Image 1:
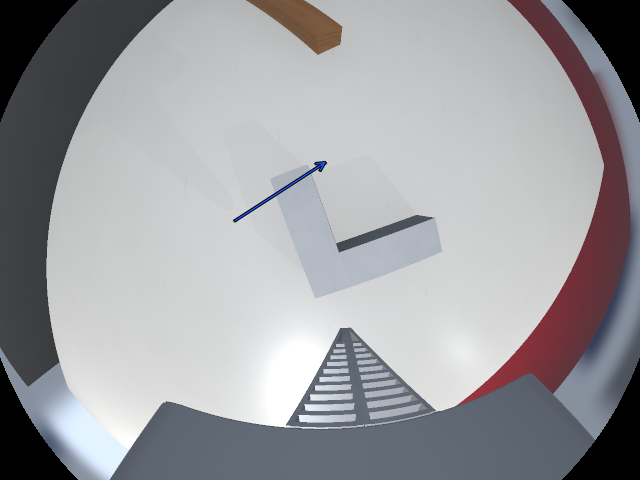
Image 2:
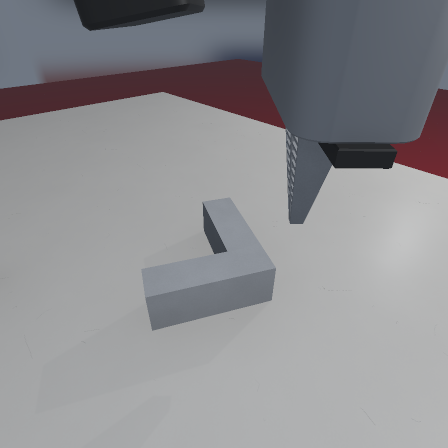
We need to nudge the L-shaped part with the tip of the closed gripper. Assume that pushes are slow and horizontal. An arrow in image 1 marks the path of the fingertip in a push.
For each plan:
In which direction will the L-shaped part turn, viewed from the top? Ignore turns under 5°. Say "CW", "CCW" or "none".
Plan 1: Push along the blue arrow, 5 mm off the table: CW
